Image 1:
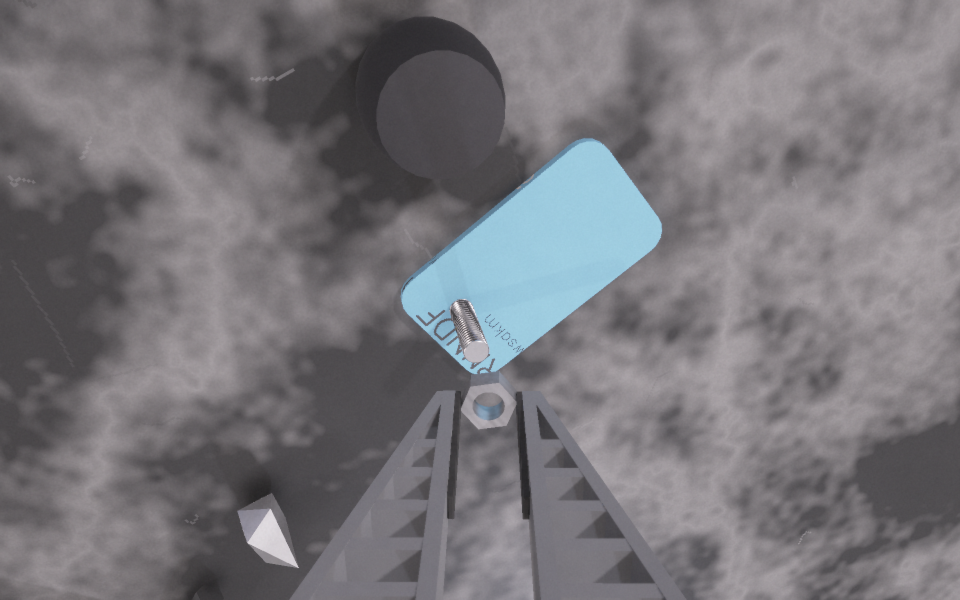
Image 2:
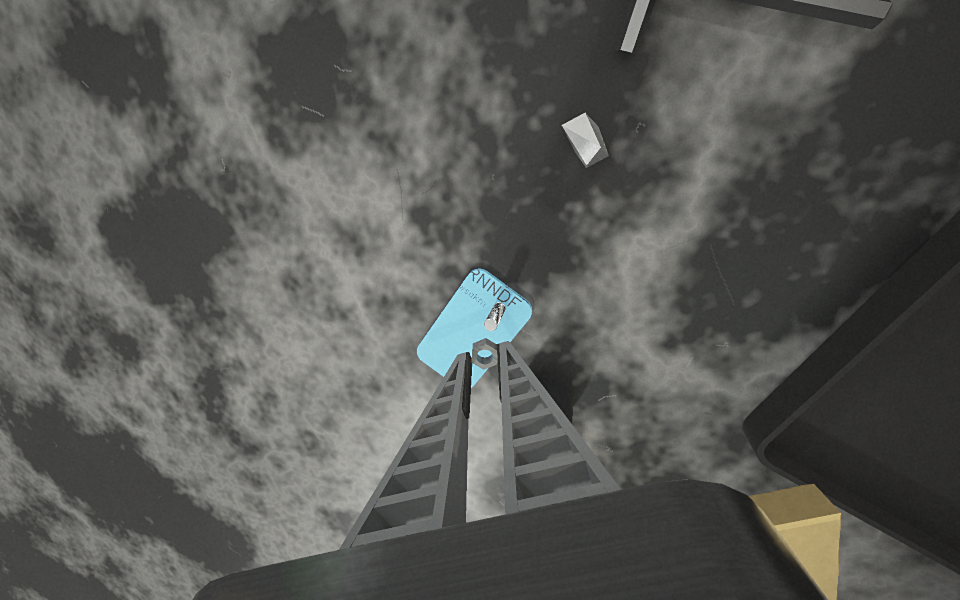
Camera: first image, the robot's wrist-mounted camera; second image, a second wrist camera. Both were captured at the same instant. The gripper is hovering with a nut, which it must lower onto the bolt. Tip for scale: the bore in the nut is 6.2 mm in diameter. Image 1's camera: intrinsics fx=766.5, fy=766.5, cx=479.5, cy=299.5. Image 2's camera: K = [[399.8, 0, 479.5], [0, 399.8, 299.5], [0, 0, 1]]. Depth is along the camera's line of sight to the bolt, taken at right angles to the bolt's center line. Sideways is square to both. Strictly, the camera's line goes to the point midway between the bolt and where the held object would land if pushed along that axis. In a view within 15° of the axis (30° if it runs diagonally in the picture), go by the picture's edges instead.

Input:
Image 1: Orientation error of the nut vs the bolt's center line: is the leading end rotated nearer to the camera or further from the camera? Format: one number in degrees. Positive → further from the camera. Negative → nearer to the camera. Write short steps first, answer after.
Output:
Leading end at (488,393)
10 mm back along its center line: (488,419)
If it were straight, that would be at (499,423)
The difference has a component of 6.4 px nearer to the camera
At about 4.18 px/mm, that's 6.4 / 4.18 = 1.5 mm
Its tail end leans asin(1.5 / 10) = 9° that way, so its leading end points further from the camera
Final answer: 9

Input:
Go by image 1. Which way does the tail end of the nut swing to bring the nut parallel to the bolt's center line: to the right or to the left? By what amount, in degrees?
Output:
Right, 10 degrees

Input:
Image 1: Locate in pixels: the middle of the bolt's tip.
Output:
(476,352)

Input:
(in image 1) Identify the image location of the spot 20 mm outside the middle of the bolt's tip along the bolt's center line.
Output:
(495,405)

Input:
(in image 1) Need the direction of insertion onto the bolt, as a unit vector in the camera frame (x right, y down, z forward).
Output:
[-0.19, -0.47, 0.86]

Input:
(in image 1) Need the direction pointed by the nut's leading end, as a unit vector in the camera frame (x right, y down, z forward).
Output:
[0.01, -0.39, 0.92]

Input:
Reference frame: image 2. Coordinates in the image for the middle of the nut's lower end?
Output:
(484,350)

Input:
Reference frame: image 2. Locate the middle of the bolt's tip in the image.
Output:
(490,325)

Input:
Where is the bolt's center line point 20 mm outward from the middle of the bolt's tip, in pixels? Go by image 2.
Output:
(479,346)

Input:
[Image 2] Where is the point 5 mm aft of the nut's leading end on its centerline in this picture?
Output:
(484,357)

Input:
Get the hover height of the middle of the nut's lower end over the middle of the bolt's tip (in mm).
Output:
18.9 mm

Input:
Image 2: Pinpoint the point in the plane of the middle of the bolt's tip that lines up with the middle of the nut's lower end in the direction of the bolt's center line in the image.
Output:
(494,329)

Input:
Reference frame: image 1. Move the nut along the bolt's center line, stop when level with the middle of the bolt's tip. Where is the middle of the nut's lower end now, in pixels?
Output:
(471,343)
